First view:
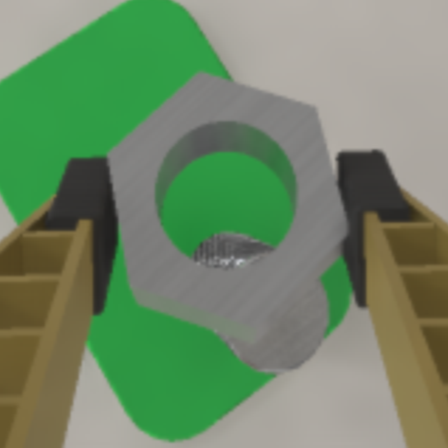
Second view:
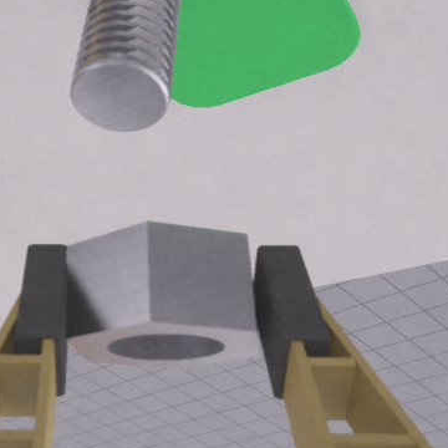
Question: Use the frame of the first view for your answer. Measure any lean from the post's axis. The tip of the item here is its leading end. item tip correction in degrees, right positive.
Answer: -7
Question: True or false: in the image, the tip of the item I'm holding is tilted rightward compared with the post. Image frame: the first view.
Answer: True
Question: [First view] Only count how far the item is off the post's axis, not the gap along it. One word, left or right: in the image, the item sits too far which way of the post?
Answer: left
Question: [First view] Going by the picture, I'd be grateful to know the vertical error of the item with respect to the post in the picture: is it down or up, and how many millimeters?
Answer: Up, 16.3 mm
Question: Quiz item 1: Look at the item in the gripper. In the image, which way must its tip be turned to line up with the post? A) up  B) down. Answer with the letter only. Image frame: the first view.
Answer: A
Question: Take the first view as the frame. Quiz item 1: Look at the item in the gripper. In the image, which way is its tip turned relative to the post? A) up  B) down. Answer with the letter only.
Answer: B
